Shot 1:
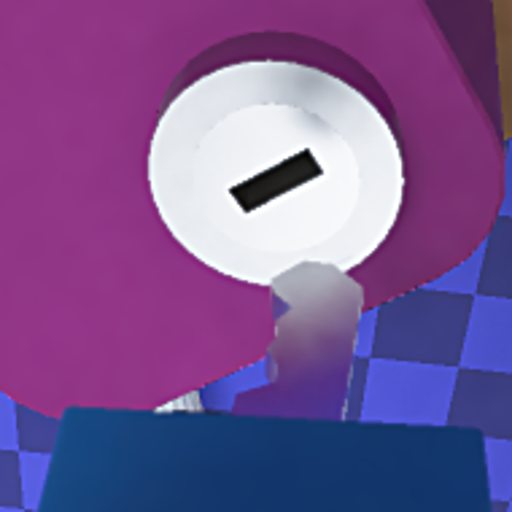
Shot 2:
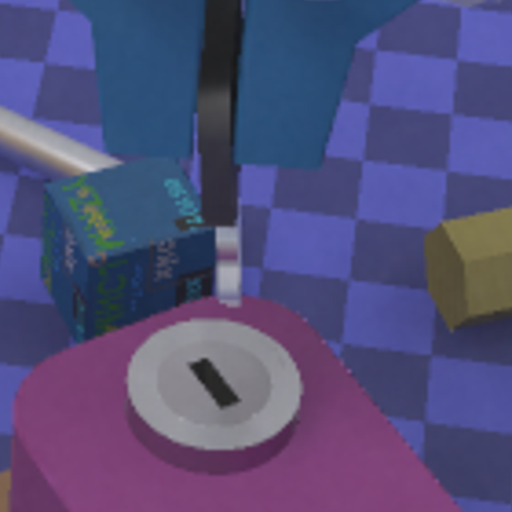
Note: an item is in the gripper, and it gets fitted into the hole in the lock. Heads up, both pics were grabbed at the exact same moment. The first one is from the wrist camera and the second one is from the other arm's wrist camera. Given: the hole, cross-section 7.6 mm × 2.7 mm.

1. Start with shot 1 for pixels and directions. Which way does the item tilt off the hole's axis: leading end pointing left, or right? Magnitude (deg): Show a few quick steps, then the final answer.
Leading end at [317, 275]
10 mm back along its center line: [302, 348]
If it were straight, that would be at [312, 361]
The difference has a component of 10.8 px left
At about 14.27 px/mm, that's 10.8 / 14.27 = 0.8 mm
Its tail end leans asin(0.8 / 10) = 5° that way, so its leading end points right
So: 5 deg right
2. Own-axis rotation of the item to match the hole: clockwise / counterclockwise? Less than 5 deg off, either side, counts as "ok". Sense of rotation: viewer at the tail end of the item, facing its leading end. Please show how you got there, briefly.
Across its leading end, its midline runs from [303, 273] to [332, 276]
Matched to the hole, that would run from [305, 281] to [330, 269]
So it's rolled about 34° clockwise
So: Counterclockwise
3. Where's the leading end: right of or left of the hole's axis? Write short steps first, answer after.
Leading end at [317, 275], hole at [276, 181]
Gap along the axis ≈ 10.6 mm
Pushed straight in, it lands at [322, 194]
Its miss has a component of 47.7 px right
Scale that way ≈ 12.63 px/mm
Offset = 47.7 / 12.63 = 3.8 mm
So: Right
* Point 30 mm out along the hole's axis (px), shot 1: [249, 440]
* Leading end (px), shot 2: [231, 297]
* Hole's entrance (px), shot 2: [214, 383]
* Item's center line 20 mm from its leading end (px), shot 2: [225, 178]
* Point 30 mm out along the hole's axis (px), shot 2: [235, 197]
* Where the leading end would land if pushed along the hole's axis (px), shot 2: [223, 359]
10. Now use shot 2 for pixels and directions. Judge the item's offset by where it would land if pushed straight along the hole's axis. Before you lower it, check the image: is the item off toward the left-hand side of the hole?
No
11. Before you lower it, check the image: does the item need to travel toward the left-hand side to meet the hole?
Yes
